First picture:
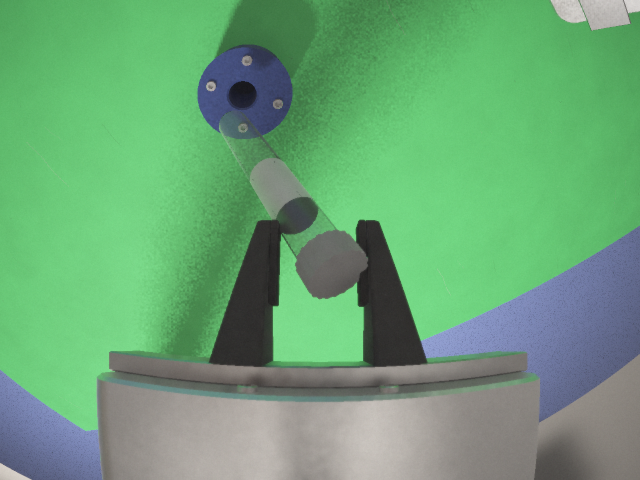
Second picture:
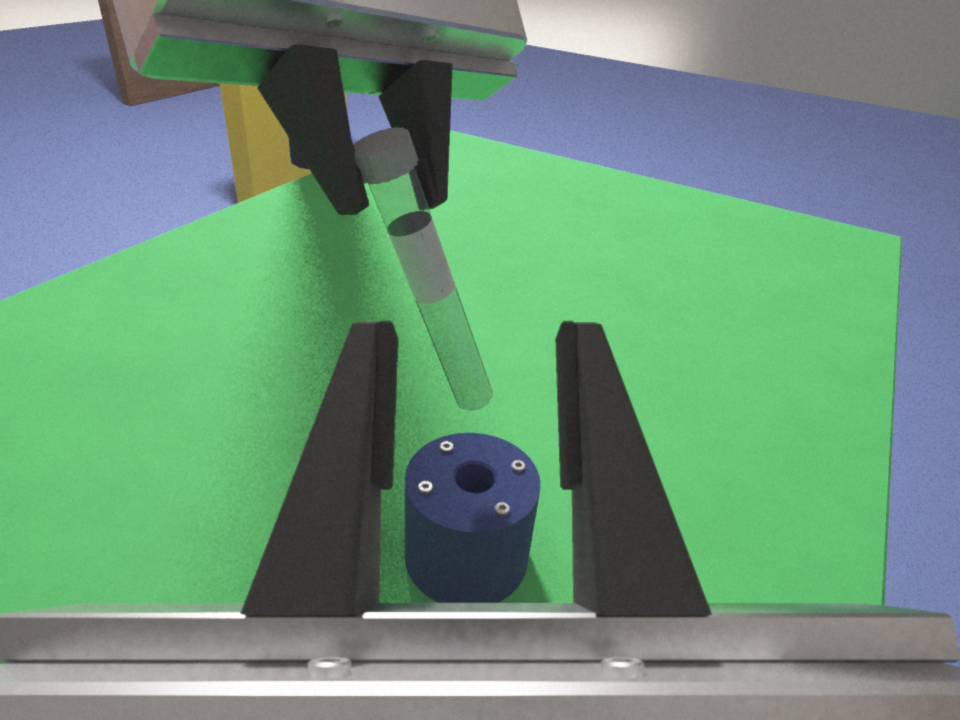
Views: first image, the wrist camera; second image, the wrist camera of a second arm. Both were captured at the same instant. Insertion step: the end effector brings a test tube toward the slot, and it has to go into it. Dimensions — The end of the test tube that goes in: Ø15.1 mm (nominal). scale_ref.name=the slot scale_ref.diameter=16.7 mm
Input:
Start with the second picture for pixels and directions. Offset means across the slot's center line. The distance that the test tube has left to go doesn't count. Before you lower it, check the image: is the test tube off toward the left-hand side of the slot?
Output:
Yes
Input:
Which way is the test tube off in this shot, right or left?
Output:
It's off to the left.
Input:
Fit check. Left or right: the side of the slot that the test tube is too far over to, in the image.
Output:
Left
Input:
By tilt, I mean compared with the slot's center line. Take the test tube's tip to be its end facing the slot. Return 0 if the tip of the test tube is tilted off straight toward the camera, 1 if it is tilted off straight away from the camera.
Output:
1
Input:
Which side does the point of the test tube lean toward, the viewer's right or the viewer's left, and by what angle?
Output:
The viewer's right, 18.4°
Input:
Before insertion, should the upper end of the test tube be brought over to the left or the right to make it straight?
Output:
right
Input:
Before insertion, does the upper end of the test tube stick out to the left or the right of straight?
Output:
left
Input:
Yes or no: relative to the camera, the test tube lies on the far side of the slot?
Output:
Yes
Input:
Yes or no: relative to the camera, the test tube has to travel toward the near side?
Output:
Yes
